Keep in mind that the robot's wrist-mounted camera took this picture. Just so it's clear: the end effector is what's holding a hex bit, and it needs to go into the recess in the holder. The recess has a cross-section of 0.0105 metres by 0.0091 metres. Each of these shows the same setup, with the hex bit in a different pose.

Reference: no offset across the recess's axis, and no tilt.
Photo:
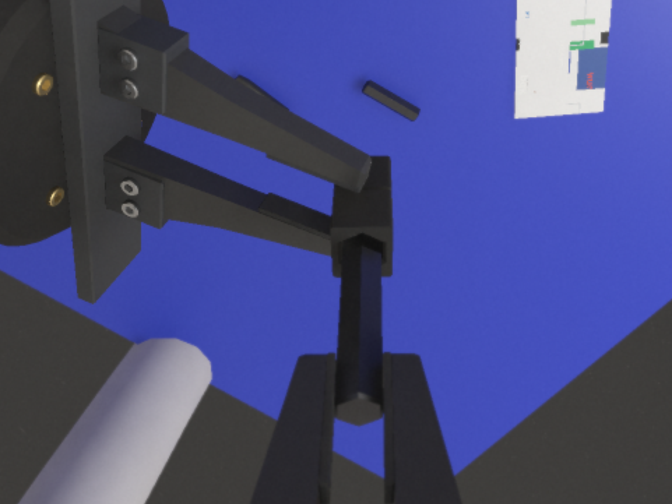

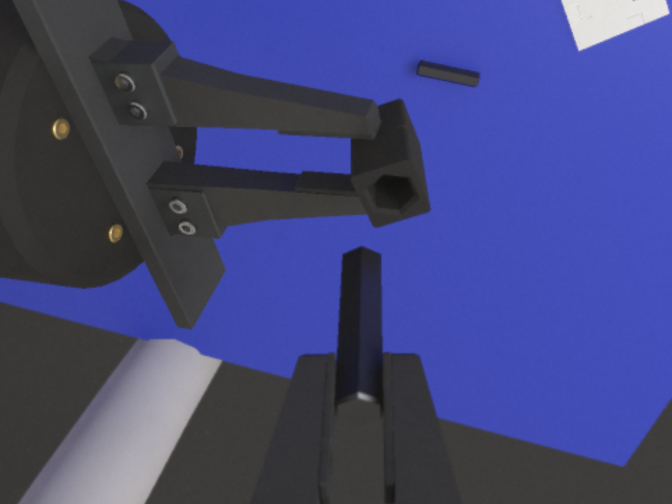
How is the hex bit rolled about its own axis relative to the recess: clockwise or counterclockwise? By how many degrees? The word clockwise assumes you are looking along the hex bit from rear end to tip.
20° clockwise
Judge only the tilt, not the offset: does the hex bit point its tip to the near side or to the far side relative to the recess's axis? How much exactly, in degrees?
2° to the near side
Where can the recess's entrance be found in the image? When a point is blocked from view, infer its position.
[391, 194]
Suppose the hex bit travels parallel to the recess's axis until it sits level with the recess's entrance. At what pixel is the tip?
[361, 241]

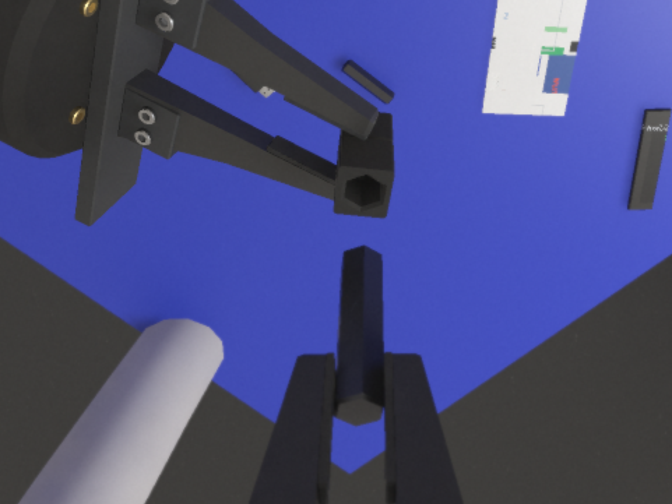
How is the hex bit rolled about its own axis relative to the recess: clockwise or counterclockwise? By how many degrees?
0°
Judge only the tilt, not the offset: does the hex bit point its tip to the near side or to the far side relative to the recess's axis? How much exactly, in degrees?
0°
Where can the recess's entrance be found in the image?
[363, 193]
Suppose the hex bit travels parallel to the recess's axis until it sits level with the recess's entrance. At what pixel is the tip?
[362, 192]

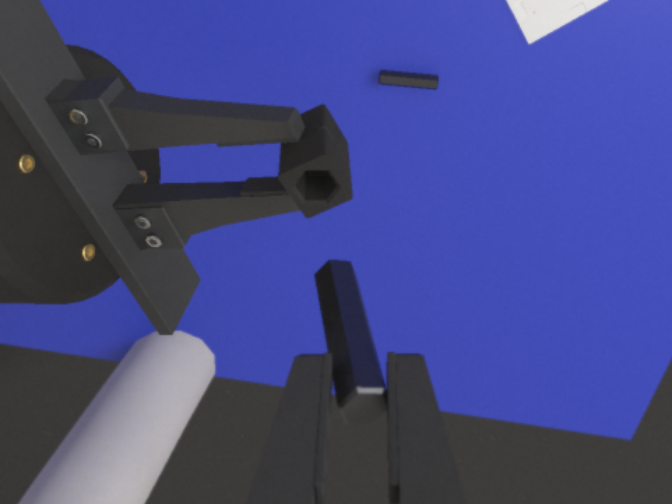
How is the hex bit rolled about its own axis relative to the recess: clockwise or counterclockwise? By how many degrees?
11° clockwise
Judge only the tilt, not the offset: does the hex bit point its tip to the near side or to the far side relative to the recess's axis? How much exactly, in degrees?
4° to the far side
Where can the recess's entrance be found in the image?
[316, 187]
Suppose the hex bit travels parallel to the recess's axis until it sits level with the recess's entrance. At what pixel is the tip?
[332, 204]

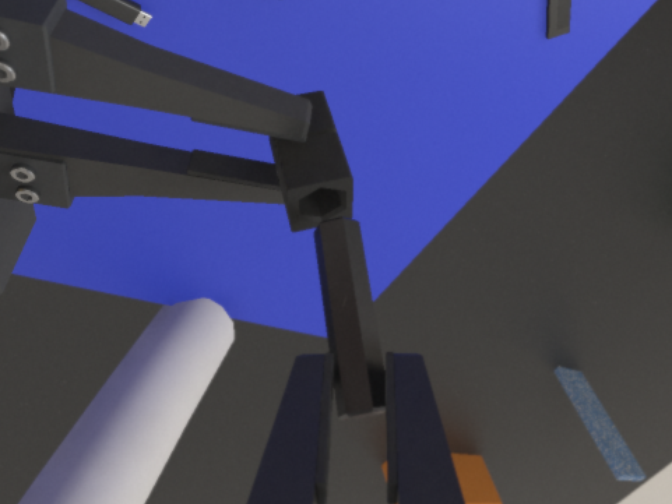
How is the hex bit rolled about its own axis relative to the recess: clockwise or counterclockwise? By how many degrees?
14° clockwise
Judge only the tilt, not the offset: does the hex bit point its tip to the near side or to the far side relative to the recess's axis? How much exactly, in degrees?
13° to the near side
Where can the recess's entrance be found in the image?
[321, 205]
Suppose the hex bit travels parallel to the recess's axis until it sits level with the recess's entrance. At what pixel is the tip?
[329, 203]
